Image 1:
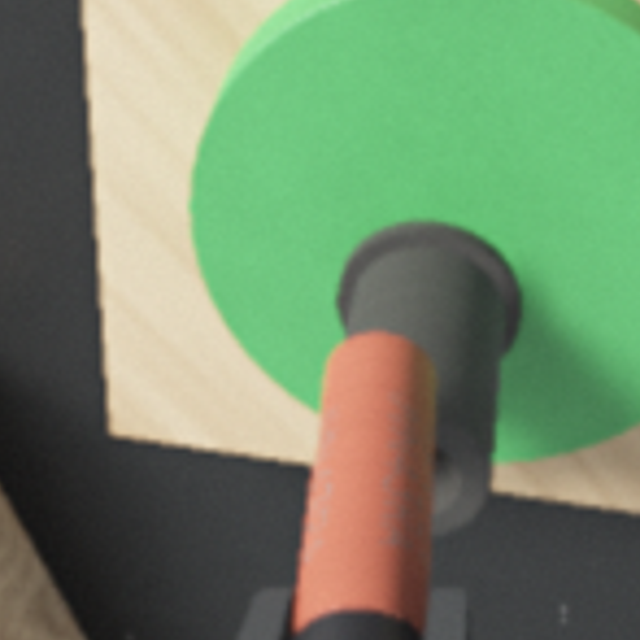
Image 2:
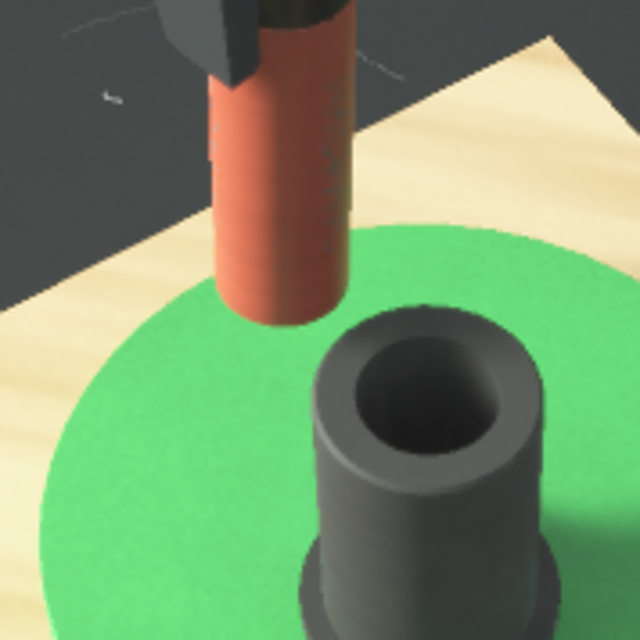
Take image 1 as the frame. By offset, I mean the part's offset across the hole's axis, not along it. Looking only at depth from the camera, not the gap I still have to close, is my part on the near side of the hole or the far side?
It's on the near side.
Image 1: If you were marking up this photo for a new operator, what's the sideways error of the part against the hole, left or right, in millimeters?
Left, 3.9 mm
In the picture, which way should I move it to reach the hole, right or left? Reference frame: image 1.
right
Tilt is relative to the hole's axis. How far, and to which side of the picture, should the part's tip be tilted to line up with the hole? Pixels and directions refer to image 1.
3° to the right
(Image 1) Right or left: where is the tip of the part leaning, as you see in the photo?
left
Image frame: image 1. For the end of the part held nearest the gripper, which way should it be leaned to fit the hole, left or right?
left
